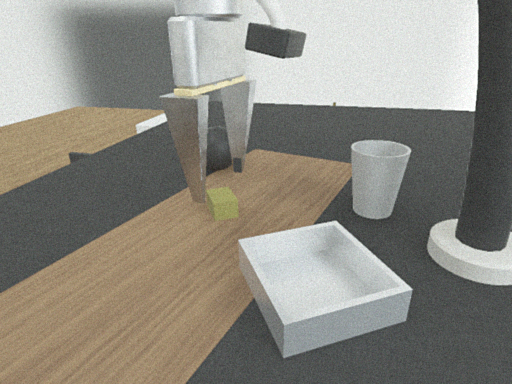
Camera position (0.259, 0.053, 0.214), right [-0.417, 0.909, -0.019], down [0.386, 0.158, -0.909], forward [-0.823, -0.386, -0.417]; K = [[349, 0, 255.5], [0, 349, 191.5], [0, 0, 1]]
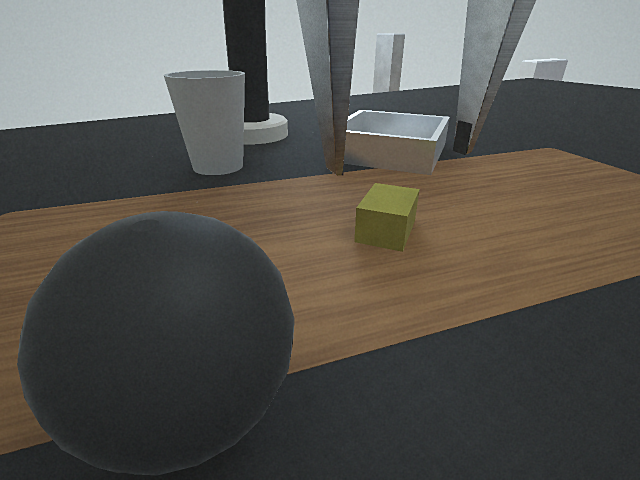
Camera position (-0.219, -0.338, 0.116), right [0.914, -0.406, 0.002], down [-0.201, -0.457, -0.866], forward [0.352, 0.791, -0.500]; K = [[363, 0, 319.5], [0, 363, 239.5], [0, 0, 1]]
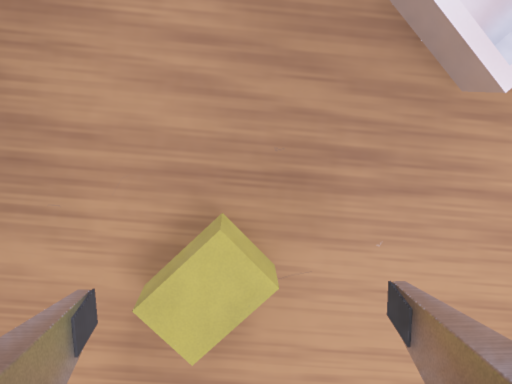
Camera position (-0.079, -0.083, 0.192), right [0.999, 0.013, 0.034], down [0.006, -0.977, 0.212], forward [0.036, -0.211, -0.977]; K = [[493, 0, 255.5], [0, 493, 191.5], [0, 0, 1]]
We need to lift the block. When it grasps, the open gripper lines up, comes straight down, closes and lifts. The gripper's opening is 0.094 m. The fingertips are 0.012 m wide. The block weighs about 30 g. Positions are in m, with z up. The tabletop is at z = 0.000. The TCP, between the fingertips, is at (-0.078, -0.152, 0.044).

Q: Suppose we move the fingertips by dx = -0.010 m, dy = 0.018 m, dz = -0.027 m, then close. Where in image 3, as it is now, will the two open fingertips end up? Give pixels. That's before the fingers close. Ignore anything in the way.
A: (87, 227) and (342, 221)

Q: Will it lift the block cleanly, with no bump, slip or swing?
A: No
